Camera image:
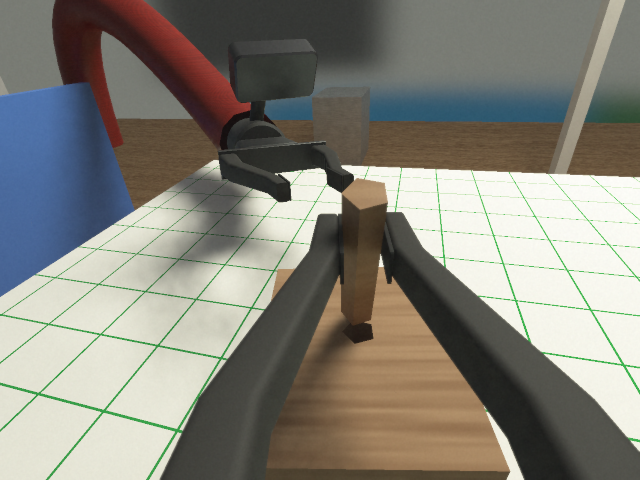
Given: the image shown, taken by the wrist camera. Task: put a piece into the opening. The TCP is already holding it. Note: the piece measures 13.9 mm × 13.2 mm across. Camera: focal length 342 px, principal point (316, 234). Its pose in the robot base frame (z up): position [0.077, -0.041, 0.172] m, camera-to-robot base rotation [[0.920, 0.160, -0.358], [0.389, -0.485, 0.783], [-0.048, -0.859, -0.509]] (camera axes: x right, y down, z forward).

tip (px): (357, 311)
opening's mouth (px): (358, 331)
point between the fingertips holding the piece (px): (360, 227)
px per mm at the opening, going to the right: 2.3
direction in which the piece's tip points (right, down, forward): [0.05, 0.66, 0.75]
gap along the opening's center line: 5.4 mm
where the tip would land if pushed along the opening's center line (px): (356, 320)
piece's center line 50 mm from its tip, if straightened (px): (358, 213)

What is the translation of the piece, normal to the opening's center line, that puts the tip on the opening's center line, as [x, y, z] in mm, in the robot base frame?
[2.9, -6.3, 0.0]

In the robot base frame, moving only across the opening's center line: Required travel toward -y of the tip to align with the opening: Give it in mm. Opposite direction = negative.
6.3

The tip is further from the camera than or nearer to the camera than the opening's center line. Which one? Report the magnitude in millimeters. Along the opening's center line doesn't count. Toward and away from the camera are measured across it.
further, 6.9 mm

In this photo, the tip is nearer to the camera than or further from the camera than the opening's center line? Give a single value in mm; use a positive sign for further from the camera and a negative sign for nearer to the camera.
6.9

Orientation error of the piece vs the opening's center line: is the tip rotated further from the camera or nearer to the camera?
further

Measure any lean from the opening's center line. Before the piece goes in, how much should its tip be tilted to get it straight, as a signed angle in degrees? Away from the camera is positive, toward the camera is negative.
-18°

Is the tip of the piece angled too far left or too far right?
Too far left

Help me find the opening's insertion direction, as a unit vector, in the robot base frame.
[0.00, 0.00, -1.00]

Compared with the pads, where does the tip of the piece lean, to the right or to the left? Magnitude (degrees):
0°

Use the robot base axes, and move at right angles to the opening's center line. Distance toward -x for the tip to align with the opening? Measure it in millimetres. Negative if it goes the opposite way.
-2.9

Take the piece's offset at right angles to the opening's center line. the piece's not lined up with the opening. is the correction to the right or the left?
to the right

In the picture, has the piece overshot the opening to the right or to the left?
It has overshot to the left.

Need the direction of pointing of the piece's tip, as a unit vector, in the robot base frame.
[-0.12, 0.29, -0.95]
